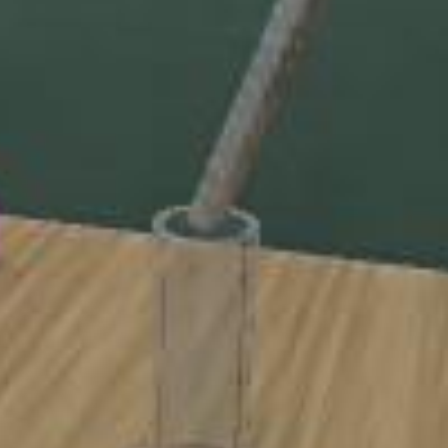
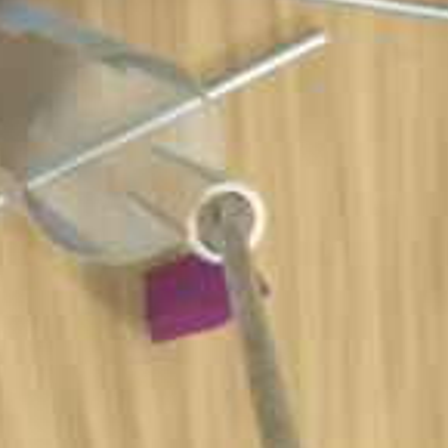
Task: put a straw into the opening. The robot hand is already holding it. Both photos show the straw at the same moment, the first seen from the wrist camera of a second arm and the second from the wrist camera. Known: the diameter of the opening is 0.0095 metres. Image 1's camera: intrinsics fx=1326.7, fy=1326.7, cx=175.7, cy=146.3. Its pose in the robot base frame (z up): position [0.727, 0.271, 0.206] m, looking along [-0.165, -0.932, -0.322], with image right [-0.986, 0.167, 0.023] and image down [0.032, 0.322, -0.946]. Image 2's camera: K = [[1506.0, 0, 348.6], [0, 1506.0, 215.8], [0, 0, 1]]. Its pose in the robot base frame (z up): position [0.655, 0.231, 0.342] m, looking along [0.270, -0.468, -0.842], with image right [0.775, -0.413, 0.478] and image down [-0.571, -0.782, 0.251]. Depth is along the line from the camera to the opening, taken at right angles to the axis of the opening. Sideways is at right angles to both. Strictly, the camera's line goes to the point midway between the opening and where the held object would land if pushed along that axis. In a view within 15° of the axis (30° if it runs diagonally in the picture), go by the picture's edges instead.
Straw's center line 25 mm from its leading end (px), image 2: [243, 285]
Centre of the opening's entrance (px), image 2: [226, 222]
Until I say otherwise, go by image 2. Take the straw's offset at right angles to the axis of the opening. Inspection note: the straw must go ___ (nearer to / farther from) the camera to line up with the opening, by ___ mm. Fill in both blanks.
Farther from, 1 mm
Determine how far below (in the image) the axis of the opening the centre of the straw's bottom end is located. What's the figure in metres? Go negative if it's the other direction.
-0.001
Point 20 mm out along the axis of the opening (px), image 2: [287, 260]
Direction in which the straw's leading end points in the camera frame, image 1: [-0.36, 0.88, 0.31]
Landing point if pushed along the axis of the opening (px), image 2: [224, 212]
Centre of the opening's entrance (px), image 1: [205, 224]
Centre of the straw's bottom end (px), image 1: [203, 222]
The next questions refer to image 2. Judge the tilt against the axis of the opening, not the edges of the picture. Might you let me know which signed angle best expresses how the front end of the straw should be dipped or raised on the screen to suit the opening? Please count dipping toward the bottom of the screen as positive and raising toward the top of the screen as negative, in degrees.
+15.9°
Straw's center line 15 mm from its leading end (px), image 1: [255, 103]
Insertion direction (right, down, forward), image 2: [-0.48, -0.25, 0.84]
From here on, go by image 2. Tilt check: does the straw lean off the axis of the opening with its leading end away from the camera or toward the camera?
Away
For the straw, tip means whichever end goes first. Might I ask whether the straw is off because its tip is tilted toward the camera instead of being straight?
No
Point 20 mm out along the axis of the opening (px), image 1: [211, 51]
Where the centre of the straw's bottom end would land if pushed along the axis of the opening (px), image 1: [203, 229]
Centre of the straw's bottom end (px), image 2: [226, 213]
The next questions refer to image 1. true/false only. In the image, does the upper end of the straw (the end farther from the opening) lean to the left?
false
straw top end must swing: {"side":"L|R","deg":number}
{"side":"L","deg":20.1}
